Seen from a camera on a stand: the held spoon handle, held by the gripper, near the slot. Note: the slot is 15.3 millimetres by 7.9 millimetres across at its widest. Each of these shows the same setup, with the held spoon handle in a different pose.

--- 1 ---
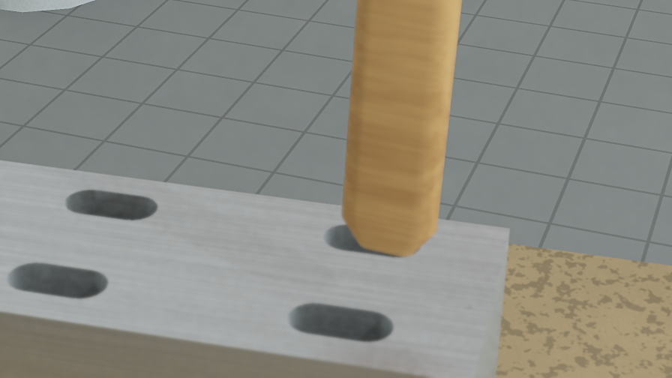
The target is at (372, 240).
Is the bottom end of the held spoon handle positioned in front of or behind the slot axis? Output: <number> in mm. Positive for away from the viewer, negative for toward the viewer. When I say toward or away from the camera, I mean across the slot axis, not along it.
-21
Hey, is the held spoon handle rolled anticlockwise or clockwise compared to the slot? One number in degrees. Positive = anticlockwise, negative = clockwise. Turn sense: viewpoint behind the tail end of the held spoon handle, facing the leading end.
-6
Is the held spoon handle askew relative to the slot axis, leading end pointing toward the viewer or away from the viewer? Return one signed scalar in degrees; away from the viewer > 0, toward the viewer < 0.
0
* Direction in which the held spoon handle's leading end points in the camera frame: [-0.06, 0.86, 0.50]

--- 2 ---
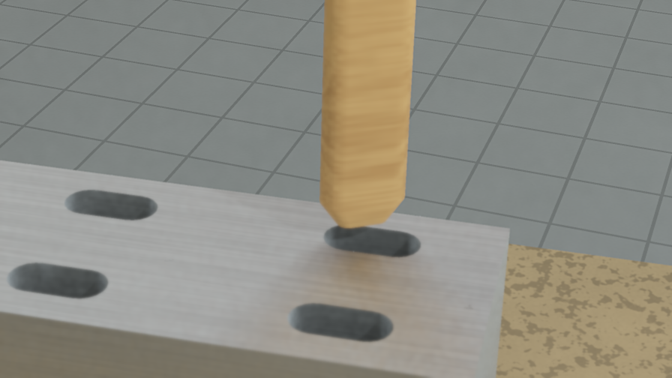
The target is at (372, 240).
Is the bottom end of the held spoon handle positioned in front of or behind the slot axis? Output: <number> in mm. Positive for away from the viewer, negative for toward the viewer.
+2
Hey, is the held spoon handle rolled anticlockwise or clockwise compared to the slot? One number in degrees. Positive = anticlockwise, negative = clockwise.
+30
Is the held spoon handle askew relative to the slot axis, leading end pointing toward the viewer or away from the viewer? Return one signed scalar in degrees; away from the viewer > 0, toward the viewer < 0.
0
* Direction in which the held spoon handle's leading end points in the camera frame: [-0.03, 0.87, 0.49]

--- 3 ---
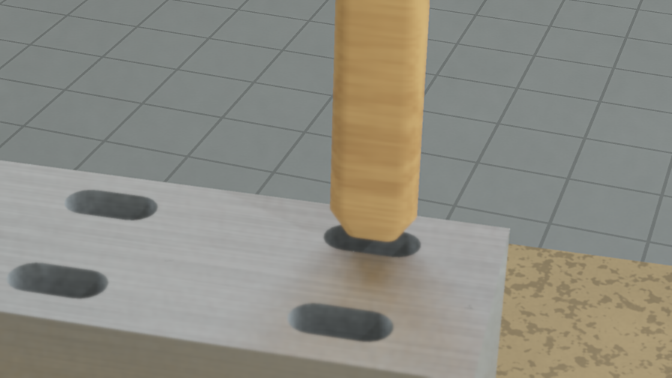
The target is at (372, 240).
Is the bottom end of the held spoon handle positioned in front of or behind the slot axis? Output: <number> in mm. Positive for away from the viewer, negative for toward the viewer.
0
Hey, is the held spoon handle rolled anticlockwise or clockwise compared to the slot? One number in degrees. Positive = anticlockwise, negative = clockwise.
0
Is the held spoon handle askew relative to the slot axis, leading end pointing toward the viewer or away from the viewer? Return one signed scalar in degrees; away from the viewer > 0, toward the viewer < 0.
0
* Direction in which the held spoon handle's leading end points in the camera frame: [-0.02, 0.87, 0.49]

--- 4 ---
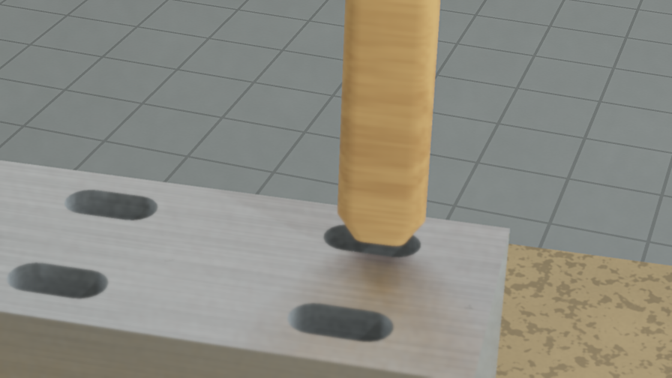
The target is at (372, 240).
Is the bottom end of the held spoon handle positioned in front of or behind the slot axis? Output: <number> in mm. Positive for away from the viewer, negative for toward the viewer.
-2
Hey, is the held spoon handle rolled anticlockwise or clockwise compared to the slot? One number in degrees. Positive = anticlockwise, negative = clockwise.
+1
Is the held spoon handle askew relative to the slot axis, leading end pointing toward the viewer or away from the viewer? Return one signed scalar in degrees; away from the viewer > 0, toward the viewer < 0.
-2
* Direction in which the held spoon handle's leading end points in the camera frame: [-0.03, 0.89, 0.46]

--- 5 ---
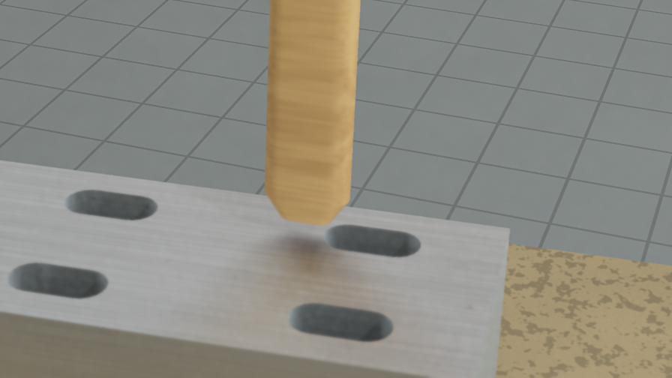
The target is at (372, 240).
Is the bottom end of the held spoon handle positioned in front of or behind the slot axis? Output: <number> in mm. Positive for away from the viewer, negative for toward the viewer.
+2
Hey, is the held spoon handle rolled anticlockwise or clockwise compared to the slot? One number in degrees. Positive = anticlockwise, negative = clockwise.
-4
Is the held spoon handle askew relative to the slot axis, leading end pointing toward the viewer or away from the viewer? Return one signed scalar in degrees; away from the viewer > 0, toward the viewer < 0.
-6
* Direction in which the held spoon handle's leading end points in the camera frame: [-0.04, 0.91, 0.41]

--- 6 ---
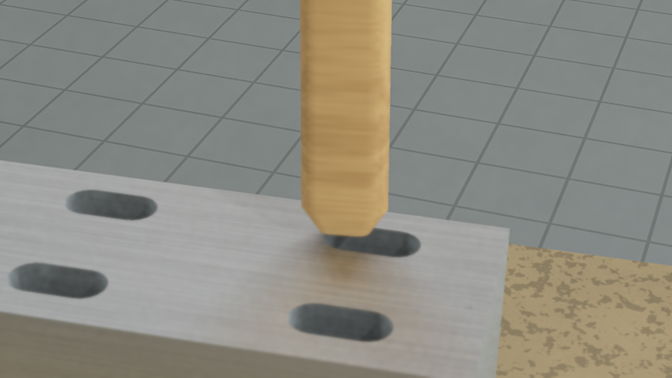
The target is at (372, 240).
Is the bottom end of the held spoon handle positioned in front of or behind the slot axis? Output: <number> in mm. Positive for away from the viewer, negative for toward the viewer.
+1
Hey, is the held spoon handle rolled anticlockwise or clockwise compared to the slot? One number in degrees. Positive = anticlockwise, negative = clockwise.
+3
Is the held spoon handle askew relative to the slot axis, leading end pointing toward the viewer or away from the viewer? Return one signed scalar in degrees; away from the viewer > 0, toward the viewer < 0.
-6
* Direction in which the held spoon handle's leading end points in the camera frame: [0.00, 0.92, 0.39]

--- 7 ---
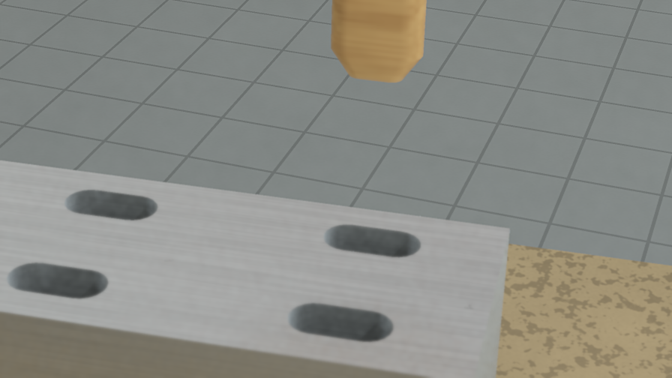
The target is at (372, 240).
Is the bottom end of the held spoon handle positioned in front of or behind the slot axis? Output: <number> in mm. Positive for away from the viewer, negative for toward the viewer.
0
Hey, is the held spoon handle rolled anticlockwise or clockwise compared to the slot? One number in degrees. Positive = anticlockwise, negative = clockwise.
0
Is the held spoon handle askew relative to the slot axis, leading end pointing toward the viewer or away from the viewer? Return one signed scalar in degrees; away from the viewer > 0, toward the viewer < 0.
0
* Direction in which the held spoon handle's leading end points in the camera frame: [-0.02, 0.87, 0.50]

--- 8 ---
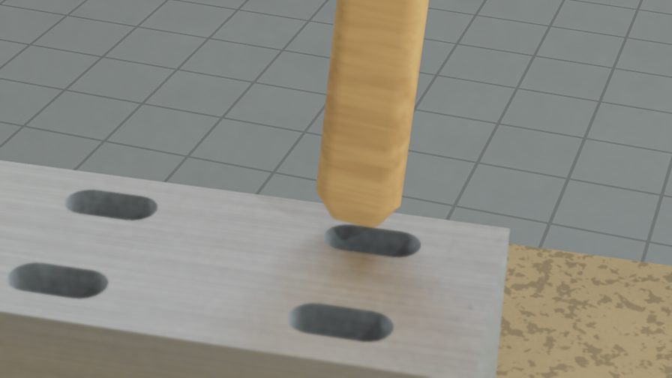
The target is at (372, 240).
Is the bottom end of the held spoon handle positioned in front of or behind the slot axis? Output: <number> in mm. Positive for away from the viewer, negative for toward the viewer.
+3
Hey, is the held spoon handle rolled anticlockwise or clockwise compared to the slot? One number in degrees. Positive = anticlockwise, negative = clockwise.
-3
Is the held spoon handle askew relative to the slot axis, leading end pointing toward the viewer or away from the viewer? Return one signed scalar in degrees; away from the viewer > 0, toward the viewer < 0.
-3
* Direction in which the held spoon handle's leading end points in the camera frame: [-0.10, 0.89, 0.45]
